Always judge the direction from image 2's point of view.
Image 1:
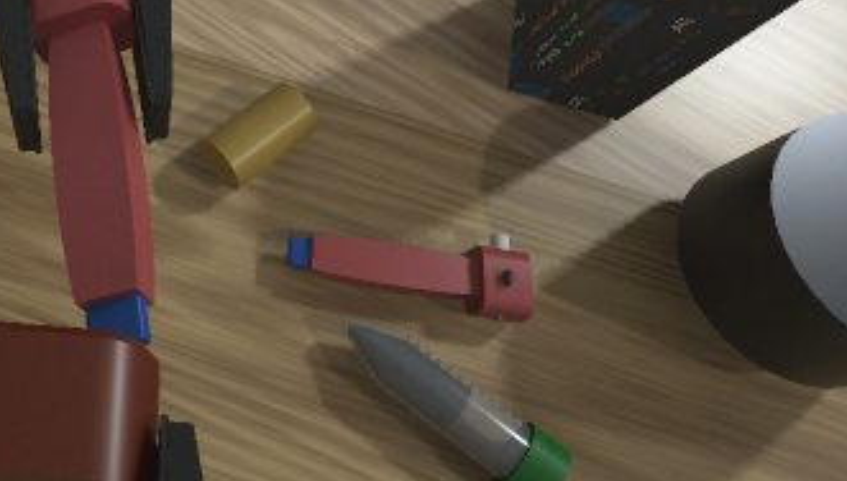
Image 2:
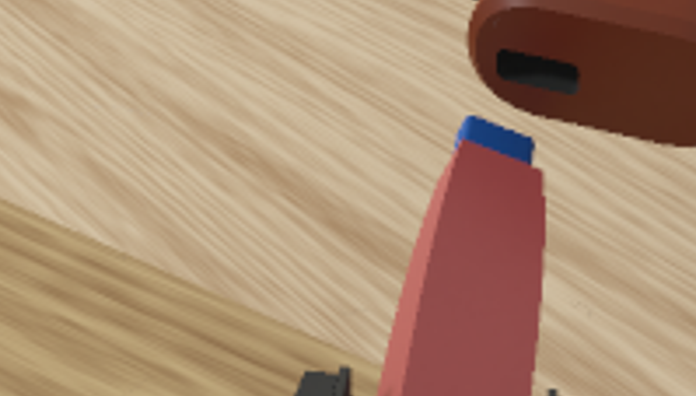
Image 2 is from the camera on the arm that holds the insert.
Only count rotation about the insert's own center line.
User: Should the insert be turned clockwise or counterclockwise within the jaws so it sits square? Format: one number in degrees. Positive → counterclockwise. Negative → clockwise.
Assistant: 21.7
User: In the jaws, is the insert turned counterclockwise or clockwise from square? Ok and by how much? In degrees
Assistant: clockwise, 21.7°
